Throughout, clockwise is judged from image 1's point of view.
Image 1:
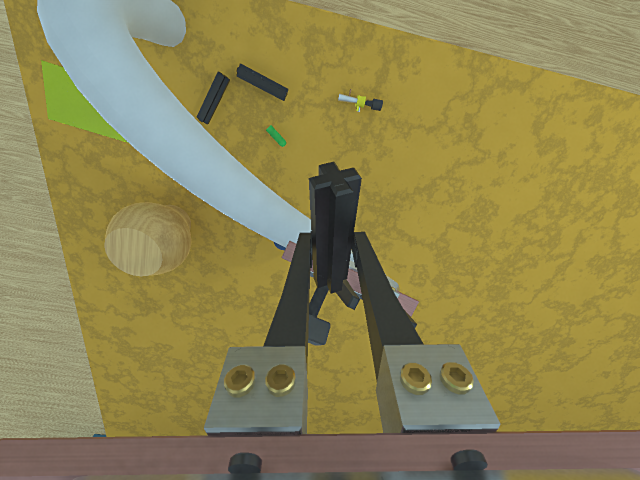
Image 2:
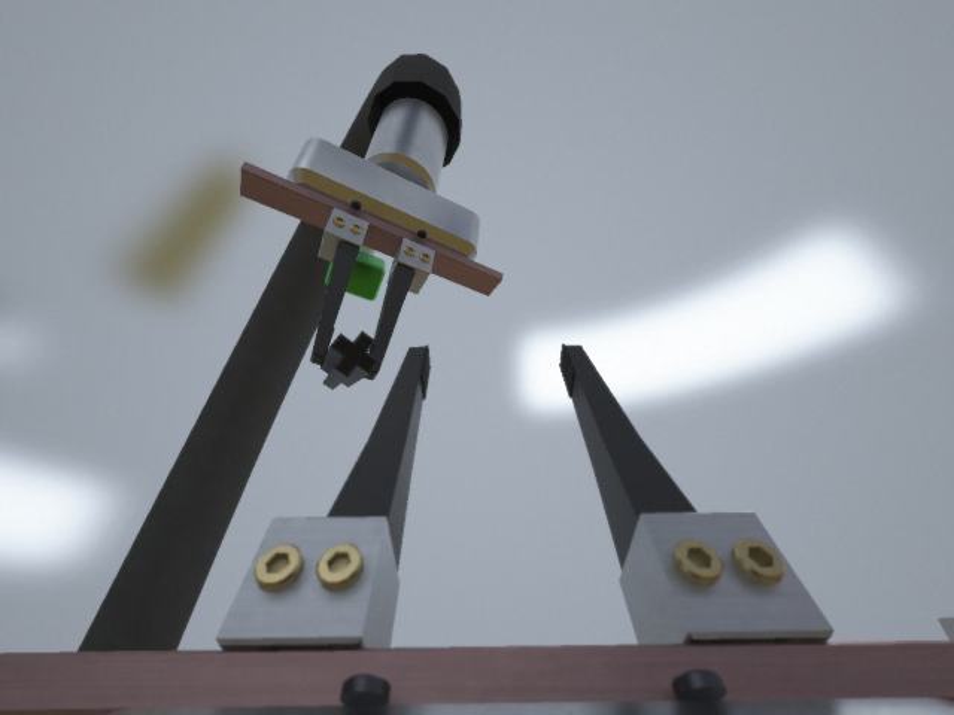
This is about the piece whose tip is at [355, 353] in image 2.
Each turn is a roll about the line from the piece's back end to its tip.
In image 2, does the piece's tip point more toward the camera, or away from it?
Toward
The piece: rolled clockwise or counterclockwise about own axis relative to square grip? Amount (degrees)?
Counterclockwise, 18.8°
